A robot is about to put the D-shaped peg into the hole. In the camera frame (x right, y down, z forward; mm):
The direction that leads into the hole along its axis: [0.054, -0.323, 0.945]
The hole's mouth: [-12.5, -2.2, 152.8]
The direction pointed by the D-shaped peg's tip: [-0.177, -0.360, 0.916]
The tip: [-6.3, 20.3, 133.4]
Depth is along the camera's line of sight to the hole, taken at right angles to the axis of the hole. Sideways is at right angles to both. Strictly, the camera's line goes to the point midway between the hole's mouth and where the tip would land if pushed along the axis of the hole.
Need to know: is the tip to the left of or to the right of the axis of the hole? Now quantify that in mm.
11.6 mm right
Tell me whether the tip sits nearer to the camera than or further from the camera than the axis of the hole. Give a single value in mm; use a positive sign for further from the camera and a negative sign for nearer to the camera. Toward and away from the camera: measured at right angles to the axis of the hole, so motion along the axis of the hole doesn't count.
12.2
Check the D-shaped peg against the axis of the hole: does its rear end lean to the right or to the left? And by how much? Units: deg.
13 deg right
